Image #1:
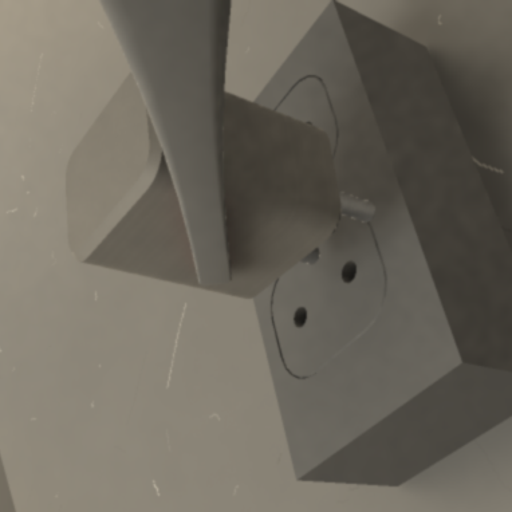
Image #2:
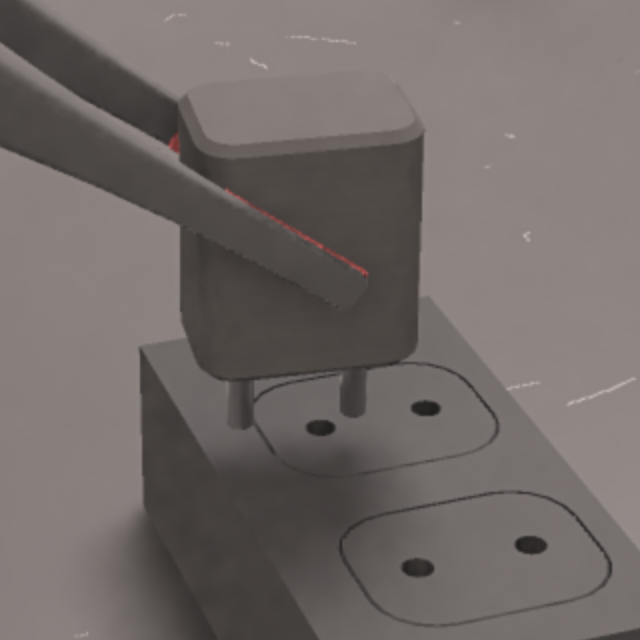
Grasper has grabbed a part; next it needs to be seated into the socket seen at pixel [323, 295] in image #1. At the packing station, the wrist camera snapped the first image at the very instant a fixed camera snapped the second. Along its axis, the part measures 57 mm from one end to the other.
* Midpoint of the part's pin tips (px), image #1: (341, 235)
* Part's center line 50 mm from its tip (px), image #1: (138, 174)
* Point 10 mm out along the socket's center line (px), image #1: (290, 287)
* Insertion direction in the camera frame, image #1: [0.79, 0.11, 0.60]
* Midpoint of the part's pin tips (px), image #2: (296, 418)
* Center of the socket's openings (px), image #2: (373, 418)
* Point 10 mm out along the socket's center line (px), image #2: (374, 366)
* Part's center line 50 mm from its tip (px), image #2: (299, 146)
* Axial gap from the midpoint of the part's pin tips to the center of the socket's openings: 5.6 mm
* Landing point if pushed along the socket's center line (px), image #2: (296, 447)
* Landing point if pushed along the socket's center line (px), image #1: (360, 240)

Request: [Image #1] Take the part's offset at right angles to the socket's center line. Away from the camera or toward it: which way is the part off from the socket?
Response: toward

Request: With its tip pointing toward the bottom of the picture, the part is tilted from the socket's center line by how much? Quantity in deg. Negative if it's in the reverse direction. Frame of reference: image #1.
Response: 0.4

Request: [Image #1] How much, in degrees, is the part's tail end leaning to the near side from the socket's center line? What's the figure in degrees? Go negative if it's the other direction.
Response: -0.5

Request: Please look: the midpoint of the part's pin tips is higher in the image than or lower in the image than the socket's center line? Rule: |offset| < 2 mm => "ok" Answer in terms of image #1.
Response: Higher

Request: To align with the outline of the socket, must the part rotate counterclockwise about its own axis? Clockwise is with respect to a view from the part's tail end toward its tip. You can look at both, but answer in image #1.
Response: Yes

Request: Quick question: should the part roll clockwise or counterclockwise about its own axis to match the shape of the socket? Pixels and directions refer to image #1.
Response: Counterclockwise
